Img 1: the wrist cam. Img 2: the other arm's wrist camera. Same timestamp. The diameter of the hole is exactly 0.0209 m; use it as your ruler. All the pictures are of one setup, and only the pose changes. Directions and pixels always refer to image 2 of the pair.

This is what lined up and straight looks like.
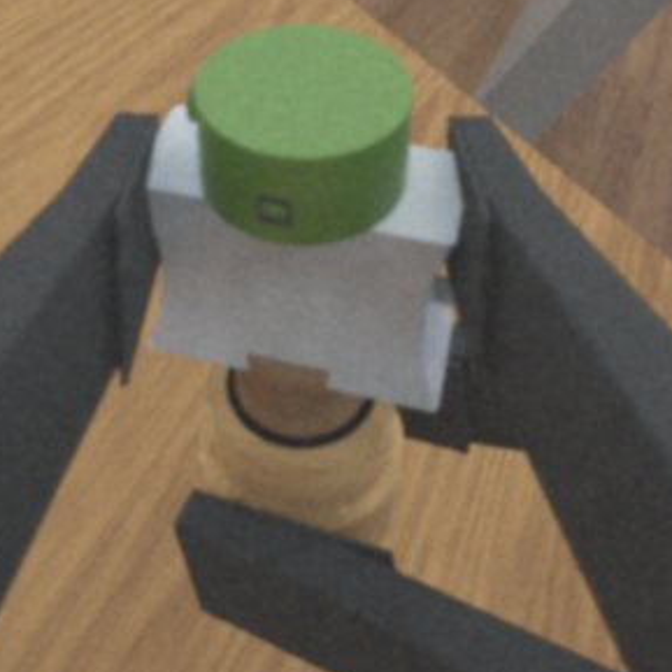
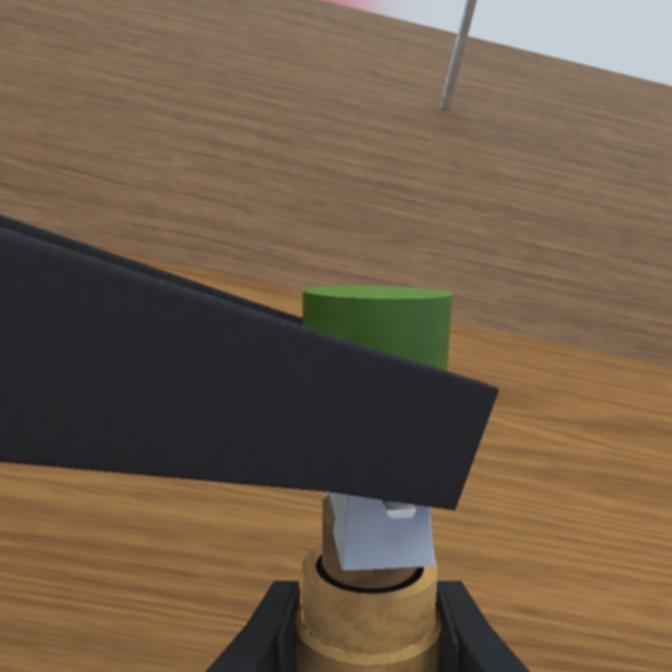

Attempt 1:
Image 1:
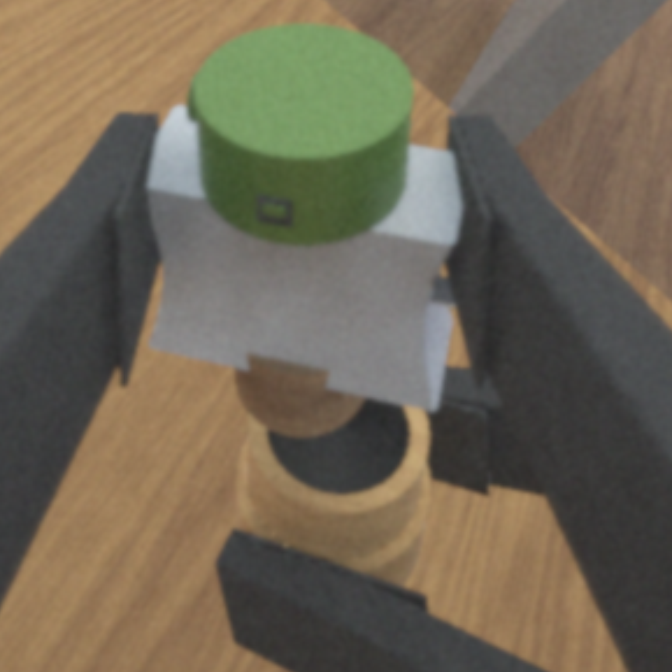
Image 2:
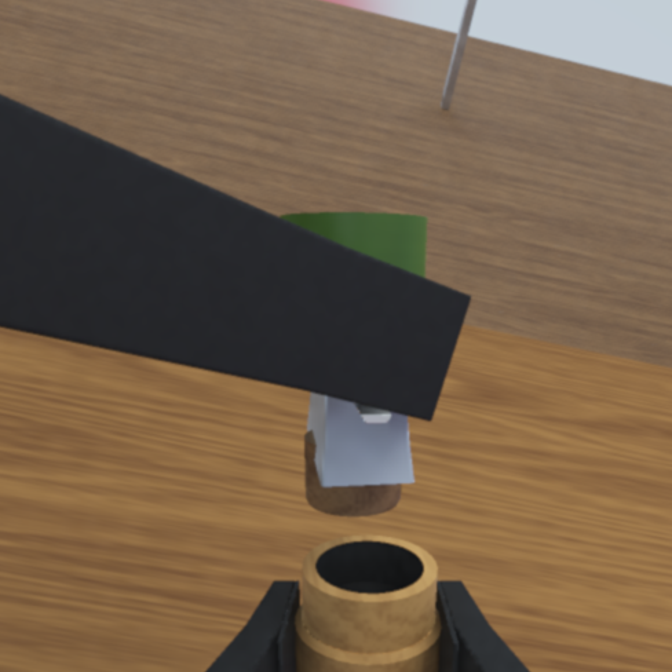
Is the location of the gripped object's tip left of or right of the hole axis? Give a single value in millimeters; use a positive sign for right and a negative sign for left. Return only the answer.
-3
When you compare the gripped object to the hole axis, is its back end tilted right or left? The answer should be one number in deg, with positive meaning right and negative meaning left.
-1
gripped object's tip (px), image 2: (353,499)
